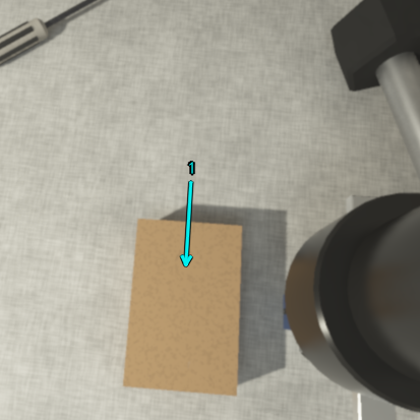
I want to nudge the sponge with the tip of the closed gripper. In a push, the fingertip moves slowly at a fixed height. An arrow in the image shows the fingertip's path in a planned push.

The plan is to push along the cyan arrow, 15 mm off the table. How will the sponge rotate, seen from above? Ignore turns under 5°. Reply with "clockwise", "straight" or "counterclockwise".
straight

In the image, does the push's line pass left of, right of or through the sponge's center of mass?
Through it

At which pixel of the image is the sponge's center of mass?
[183, 304]

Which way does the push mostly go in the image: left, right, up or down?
down
